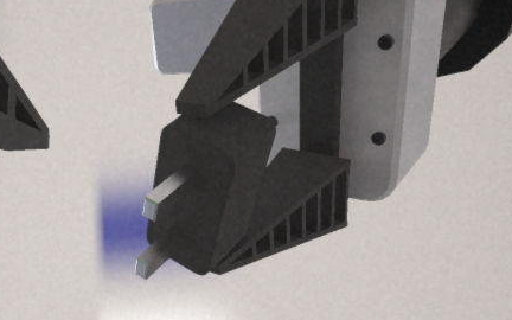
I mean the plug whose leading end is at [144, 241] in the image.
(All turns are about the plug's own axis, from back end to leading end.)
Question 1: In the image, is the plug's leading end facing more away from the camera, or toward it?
Toward

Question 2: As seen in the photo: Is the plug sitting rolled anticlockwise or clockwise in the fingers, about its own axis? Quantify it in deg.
Clockwise, 17°

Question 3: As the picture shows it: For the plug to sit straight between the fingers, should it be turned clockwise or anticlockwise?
Anticlockwise
